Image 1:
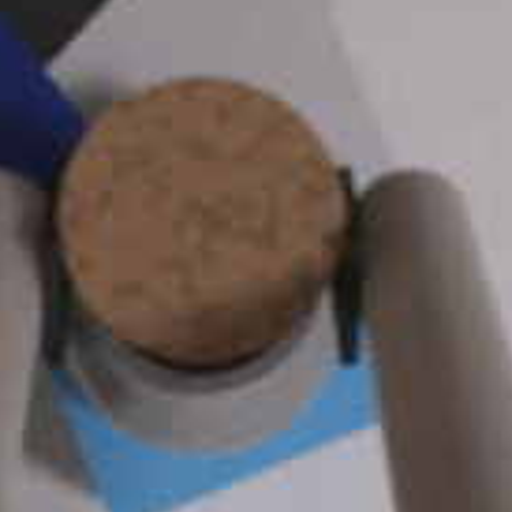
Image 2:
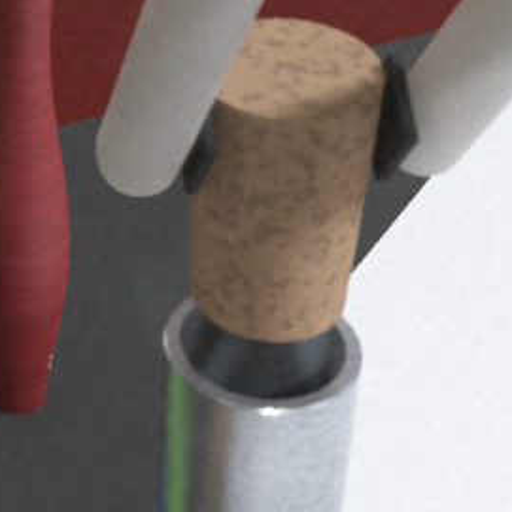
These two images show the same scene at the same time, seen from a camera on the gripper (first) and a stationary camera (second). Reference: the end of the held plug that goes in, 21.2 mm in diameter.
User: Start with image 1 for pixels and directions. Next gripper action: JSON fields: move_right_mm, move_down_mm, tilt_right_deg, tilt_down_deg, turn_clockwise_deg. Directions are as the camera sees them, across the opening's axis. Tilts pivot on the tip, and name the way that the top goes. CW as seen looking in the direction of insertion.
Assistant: {"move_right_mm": -0.1, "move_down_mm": 0.1, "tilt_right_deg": 0, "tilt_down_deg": 0, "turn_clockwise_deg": 0}
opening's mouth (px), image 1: (201, 272)
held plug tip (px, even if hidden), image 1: (201, 262)
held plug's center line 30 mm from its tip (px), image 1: (201, 224)
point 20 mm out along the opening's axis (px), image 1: (201, 251)
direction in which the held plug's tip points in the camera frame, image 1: [0.00, 0.09, 1.00]
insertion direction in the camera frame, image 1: [0.00, 0.09, 1.00]
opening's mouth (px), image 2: (262, 342)
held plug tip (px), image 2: (267, 290)
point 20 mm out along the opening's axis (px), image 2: (273, 220)
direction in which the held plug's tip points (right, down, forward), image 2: [0.03, 0.87, 0.49]
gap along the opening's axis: 9 mm
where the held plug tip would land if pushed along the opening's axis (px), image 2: (262, 341)
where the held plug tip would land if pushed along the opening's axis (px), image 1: (201, 271)
